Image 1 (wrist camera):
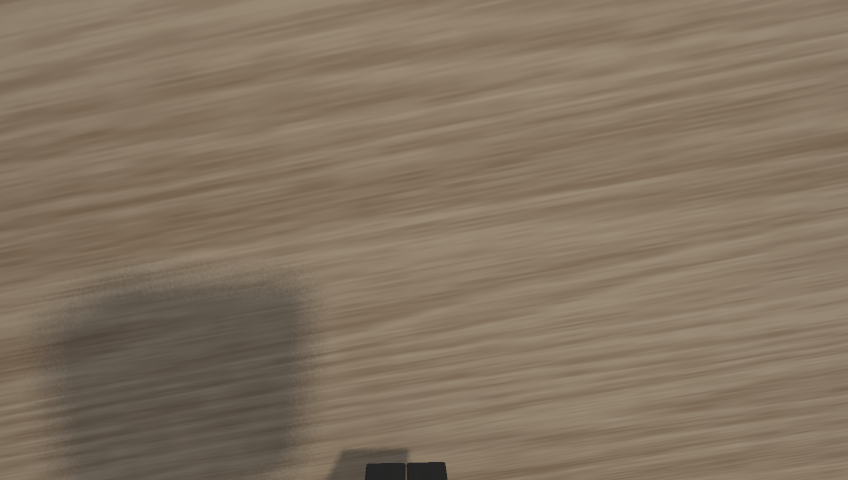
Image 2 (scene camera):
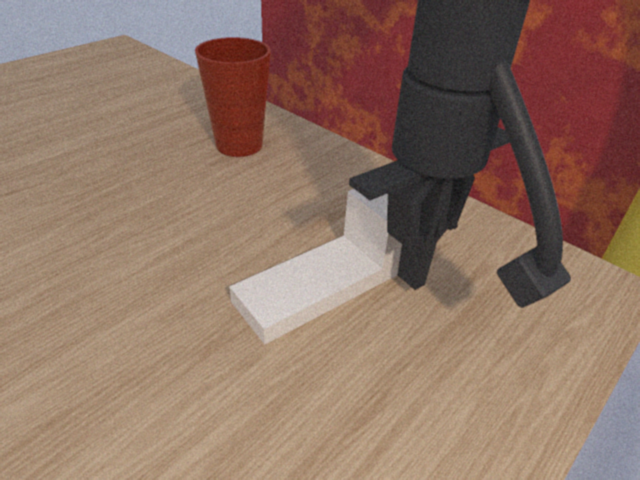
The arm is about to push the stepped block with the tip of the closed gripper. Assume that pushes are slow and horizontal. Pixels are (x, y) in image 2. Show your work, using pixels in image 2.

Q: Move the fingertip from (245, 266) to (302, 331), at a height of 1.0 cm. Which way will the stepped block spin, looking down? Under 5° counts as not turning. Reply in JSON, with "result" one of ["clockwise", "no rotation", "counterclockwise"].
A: Center of mass: (359, 247)
Looking along the push, its line passes 8.2 cm right of the center of mass.
Pushing on the right turns it counterclockwise.
Answer: {"result": "counterclockwise"}
